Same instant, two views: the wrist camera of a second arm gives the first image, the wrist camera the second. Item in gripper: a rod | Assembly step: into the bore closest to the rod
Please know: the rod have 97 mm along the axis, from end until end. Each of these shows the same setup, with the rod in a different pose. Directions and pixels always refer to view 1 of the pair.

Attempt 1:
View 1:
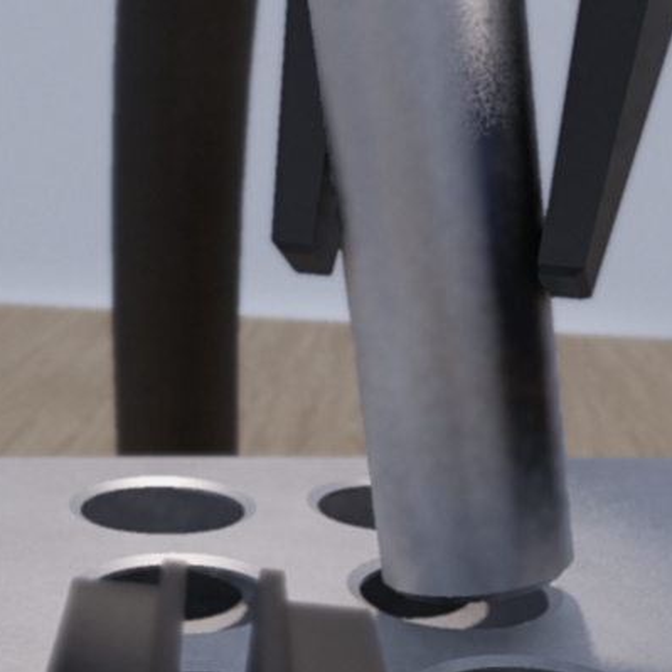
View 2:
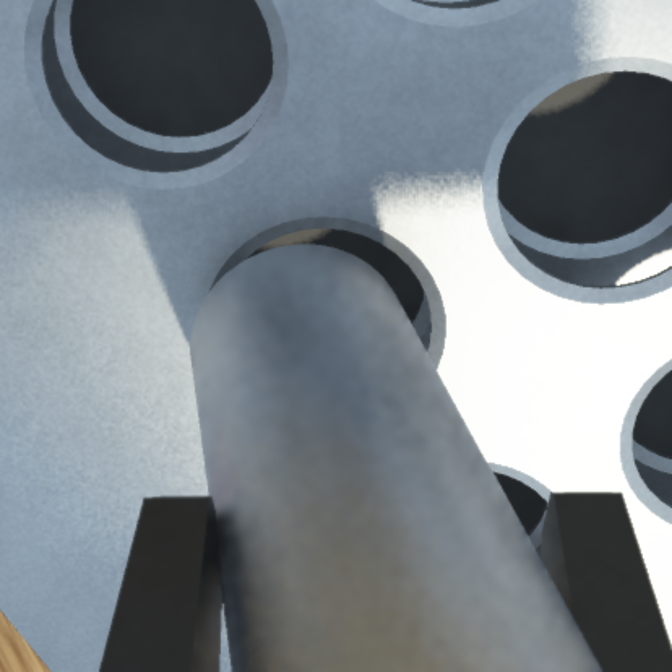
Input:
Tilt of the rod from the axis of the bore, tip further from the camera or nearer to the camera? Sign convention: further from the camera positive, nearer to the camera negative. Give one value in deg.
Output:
-2

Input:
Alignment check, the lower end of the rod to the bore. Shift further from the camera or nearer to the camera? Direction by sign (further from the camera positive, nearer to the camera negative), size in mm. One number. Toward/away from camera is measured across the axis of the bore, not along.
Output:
0.7
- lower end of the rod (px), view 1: (478, 575)

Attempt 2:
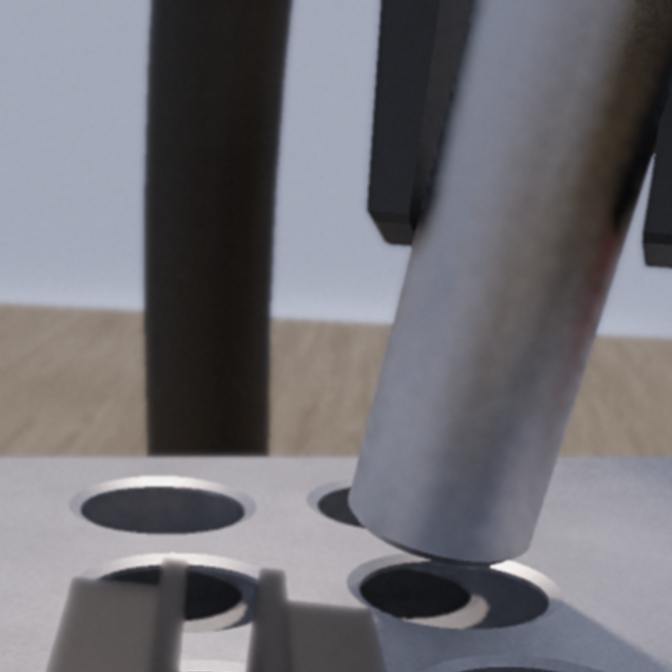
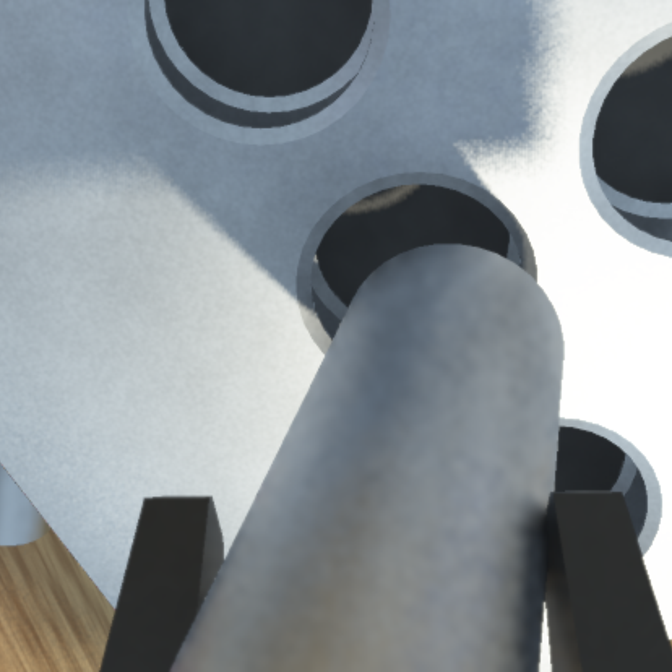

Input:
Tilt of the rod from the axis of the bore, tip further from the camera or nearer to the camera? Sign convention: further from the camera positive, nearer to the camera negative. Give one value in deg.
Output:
3

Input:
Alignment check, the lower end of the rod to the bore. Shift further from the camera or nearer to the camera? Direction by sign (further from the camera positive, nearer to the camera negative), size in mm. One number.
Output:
-5.6
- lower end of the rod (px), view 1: (436, 529)

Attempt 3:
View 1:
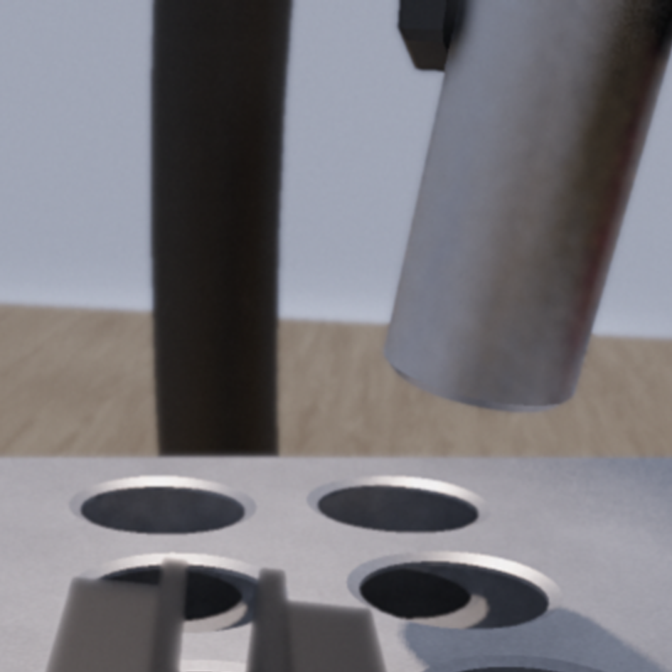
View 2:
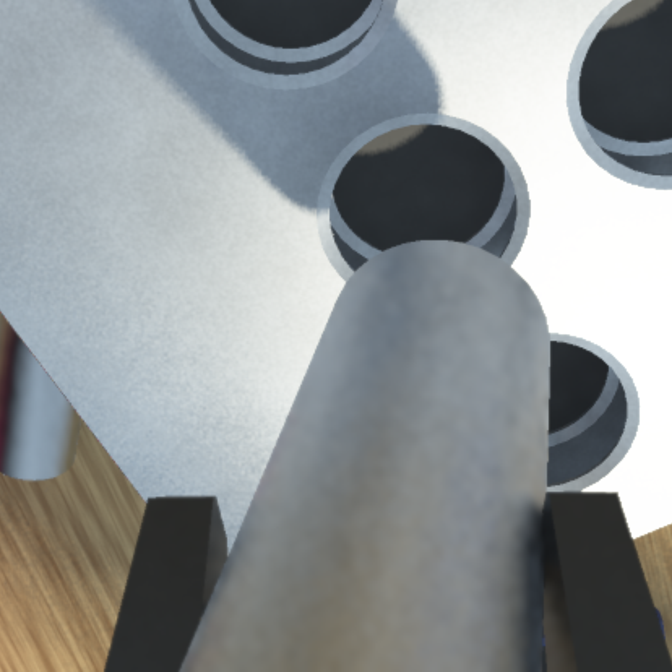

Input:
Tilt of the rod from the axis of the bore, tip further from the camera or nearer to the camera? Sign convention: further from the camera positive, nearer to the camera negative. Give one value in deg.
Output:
4

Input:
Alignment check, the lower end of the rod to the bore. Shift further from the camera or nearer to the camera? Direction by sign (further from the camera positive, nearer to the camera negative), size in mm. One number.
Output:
-4.6
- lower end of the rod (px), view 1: (475, 381)

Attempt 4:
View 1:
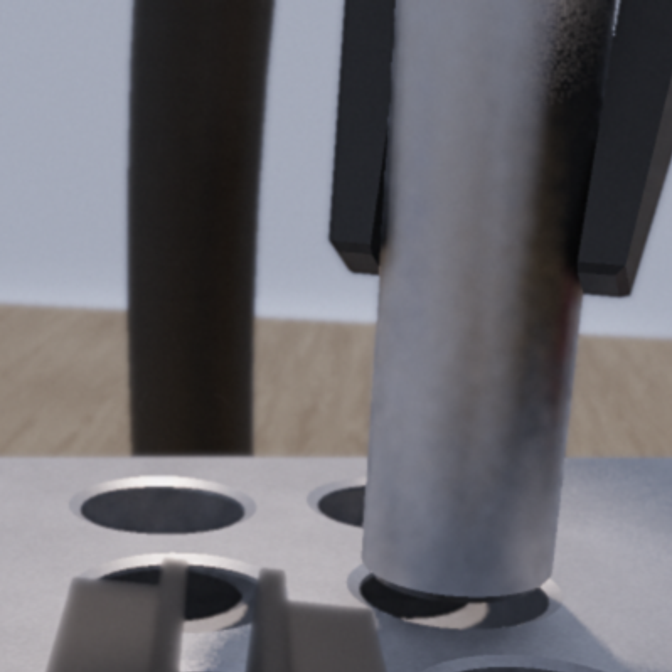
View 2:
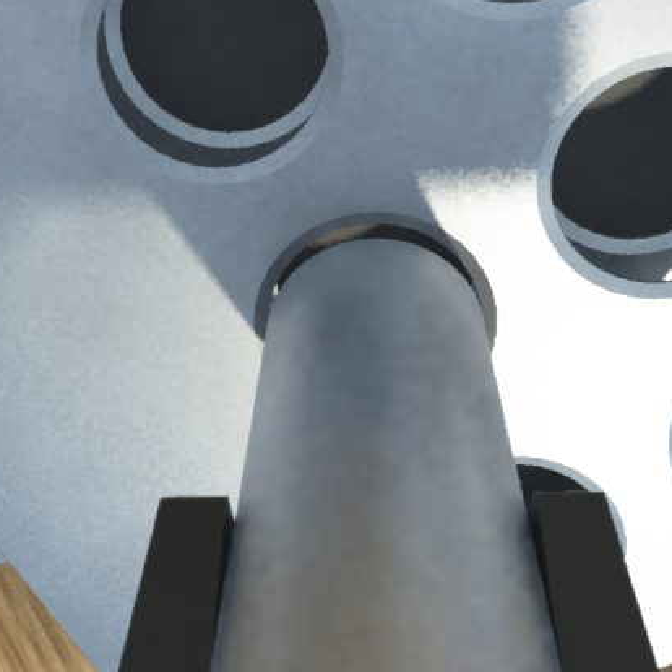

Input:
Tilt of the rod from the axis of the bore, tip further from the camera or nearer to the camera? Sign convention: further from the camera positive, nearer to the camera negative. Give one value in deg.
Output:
0

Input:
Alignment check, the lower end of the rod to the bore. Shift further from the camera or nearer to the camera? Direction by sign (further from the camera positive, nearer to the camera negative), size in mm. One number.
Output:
0.0
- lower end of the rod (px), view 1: (455, 572)
